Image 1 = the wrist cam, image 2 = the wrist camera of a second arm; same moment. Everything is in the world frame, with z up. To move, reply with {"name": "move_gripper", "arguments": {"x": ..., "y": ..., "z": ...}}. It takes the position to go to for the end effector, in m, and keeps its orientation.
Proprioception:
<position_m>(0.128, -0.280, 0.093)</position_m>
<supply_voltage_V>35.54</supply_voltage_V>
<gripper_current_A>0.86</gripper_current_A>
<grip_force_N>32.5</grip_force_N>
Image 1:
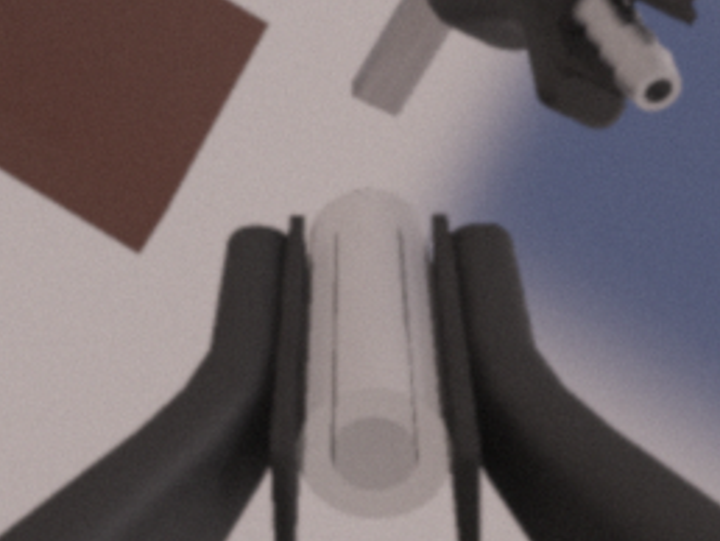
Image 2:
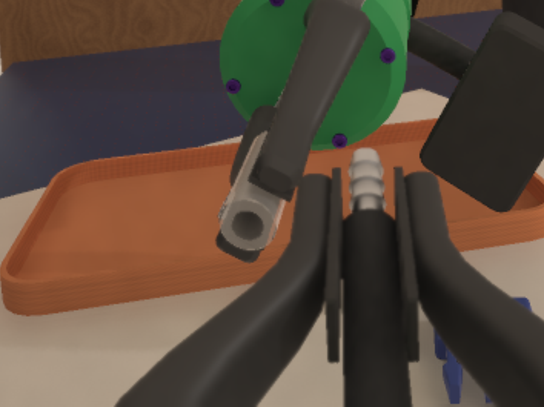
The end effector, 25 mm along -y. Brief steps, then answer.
Now at (0.128, -0.280, 0.093)
Move by (0.000, -0.025, 0.000)
x: 0.128 + 0.000 = 0.128
y: -0.280 - 0.025 = -0.305
z: 0.093 + 0.000 = 0.093
Final answer: {"name": "move_gripper", "arguments": {"x": 0.128, "y": -0.305, "z": 0.093}}
